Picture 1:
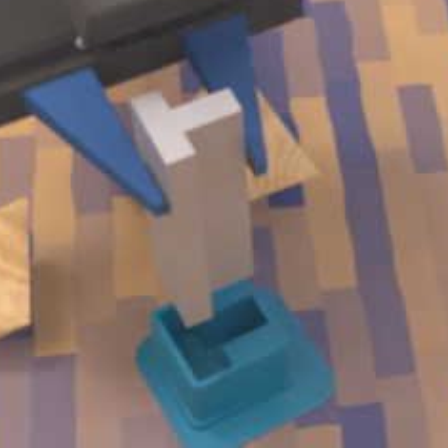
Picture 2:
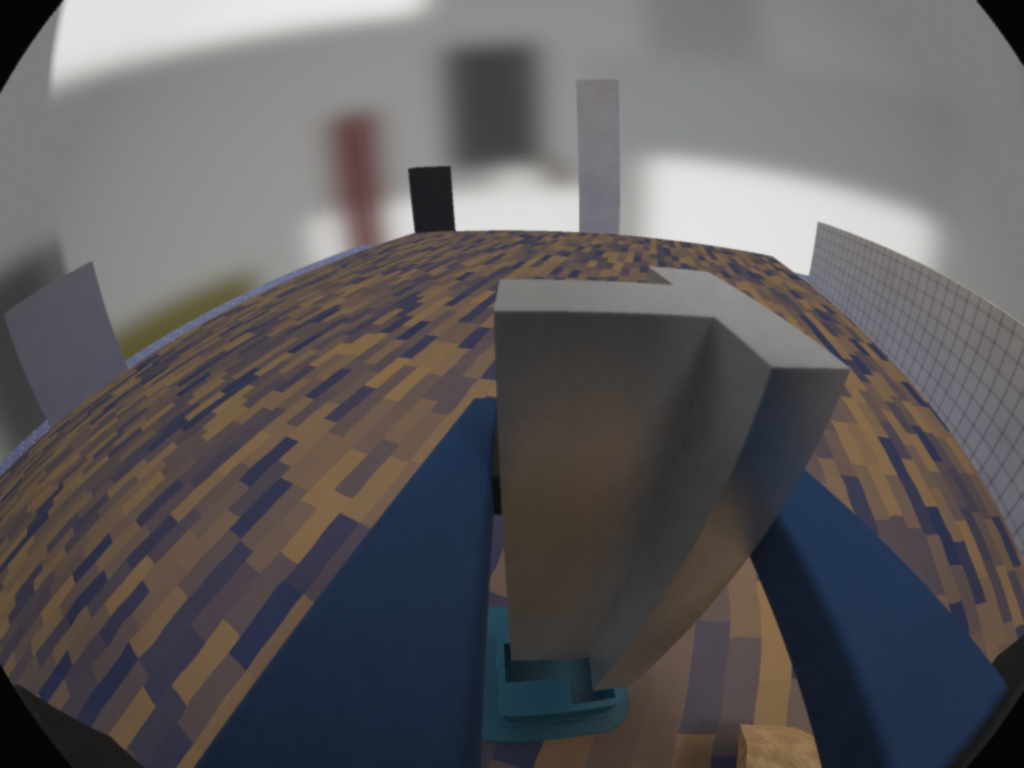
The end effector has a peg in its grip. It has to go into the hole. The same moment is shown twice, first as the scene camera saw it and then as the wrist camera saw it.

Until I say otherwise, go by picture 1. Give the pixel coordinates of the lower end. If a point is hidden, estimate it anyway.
(209, 279)

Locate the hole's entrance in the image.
(219, 328)

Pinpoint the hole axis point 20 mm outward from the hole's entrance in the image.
(217, 296)

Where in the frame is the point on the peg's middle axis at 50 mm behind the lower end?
(200, 195)

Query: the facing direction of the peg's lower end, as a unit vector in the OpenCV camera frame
[-0.06, 0.71, 0.70]

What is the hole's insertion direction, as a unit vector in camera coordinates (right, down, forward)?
[-0.09, 0.73, 0.67]

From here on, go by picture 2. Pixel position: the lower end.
(568, 641)

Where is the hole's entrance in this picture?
(556, 659)

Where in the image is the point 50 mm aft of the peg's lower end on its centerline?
(597, 546)

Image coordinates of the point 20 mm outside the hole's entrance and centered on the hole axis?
(559, 642)

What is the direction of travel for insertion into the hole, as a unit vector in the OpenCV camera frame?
[0.04, 0.86, 0.51]

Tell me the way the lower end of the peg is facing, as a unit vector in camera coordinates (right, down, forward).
[0.00, 0.87, 0.50]

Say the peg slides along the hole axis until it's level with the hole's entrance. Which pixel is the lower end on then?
(562, 665)

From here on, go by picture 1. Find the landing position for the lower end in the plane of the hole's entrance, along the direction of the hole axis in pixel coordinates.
(212, 325)

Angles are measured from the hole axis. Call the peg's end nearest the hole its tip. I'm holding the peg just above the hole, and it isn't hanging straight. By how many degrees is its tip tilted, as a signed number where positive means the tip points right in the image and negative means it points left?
2°

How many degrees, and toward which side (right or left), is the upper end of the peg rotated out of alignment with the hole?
2° to the left

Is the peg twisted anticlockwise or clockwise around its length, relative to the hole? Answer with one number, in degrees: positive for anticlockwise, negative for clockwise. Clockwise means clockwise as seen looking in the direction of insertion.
-3

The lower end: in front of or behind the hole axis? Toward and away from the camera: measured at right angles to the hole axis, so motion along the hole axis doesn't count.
Behind

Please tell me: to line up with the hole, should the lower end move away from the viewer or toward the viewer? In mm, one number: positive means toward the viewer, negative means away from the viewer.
1.6

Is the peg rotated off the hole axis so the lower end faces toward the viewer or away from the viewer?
Away

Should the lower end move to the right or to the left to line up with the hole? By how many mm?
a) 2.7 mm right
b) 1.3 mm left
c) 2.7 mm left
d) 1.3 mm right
a

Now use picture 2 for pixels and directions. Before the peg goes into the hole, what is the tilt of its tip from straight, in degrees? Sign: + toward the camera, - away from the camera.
+2°

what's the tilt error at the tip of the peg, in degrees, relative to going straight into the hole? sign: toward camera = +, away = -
+2°

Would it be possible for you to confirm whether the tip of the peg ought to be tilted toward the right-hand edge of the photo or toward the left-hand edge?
It ought to be tilted toward the right-hand edge.

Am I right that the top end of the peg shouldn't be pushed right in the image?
Yes
